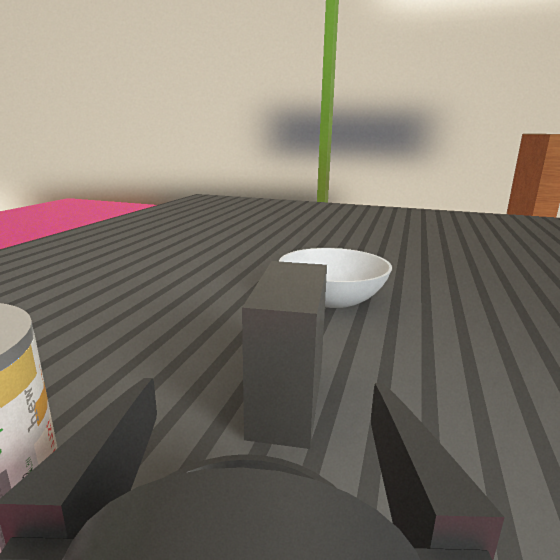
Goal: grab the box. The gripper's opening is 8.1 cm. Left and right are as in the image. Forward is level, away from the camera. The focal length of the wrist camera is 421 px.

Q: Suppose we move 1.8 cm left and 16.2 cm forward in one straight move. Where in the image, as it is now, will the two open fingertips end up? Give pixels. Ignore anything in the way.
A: [192, 264] and [302, 266]

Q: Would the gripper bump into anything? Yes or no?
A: Yes
